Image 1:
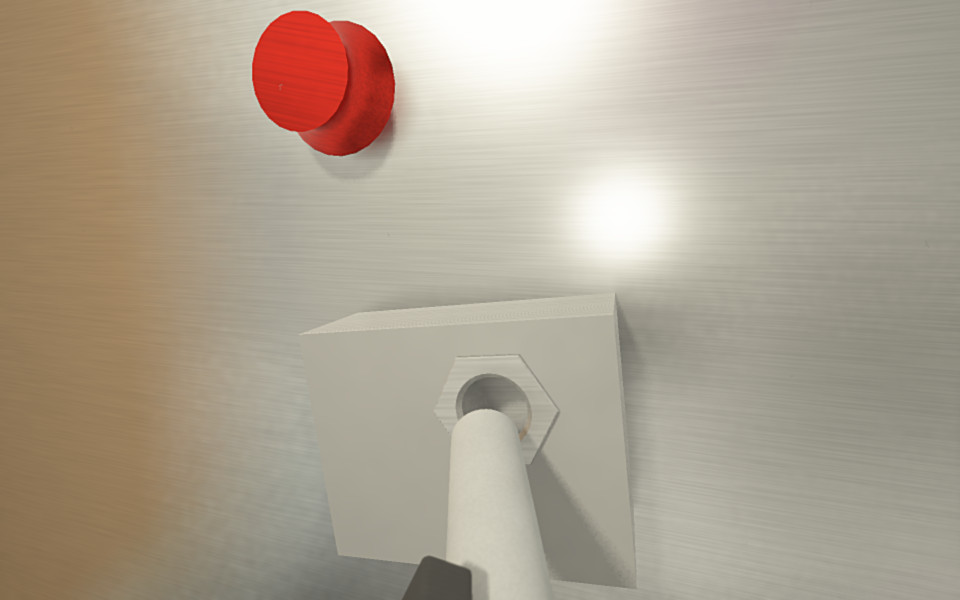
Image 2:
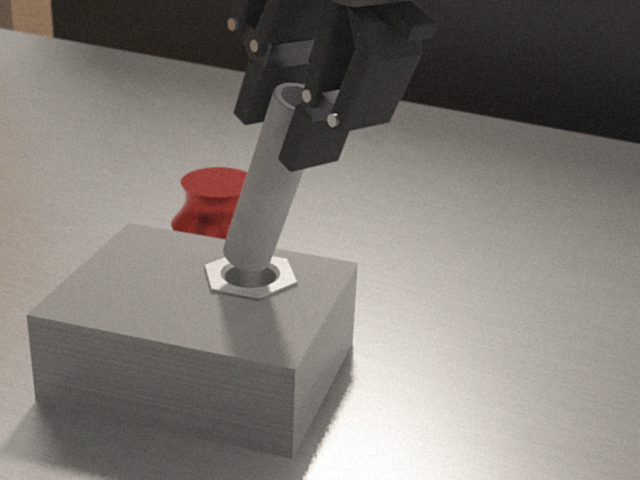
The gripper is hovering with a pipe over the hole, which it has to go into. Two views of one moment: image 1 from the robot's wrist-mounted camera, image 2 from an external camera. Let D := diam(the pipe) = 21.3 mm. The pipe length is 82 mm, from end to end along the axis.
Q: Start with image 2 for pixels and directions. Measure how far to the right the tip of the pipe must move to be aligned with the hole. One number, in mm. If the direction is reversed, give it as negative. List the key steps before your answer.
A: Leading end at (247, 254), hole at (250, 273)
Gap along the axis ≈ 11.4 mm
Pushed straight in, it lands at (246, 277)
Its miss has a component of 3.6 px to the left
Scale that way ≈ 2.29 px/mm
Offset = 3.6 / 2.29 = 1.6 mm
Answer: 1.6

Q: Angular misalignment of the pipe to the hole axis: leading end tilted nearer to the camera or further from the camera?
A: Further

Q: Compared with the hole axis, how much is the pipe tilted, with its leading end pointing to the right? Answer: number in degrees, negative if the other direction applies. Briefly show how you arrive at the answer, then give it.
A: Leading end at (247, 254)
50 mm back along its center line: (278, 163)
If it were straight, that would be at (247, 146)
The difference has a component of 30.1 px to the right
At about 2.47 px/mm, that's 30.1 / 2.47 = 12.2 mm
Its back end leans asin(12.2 / 50) = 14° that way, so its leading end points to the left
Answer: -14

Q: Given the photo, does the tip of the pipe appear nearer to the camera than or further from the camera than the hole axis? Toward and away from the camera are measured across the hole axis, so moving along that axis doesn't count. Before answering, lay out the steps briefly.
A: Image 2: leading end at (247, 254), hole at (250, 273)
Image 1: leading end at (485, 439), hole at (492, 411)
Let g be the gap along the axis, d the offset away from image 2's camera, and s the offset to the right in image 2
s ≈ -1.6 mm
In image 2 it looks 8.0 mm out along the axis: 0.88 g + 0.48 d = 8.0
In image 1 it looks 2.9 mm across the axis (right is positive): -0.85 d + 0.53 s = 2.9
Solving: g = 11.5 mm, d = -4.4 mm
Answer: Nearer
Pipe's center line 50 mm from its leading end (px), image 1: (496, 572)
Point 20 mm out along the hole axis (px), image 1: (475, 438)
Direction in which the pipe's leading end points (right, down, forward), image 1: [-0.02, -0.26, 0.97]
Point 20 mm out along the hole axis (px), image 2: (250, 232)
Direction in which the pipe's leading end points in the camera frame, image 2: [-0.29, 0.74, 0.61]
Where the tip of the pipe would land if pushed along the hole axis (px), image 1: (494, 424)

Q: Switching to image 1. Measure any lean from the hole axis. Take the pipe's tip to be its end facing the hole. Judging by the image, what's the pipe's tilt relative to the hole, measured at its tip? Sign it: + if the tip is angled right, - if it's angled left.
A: -19°
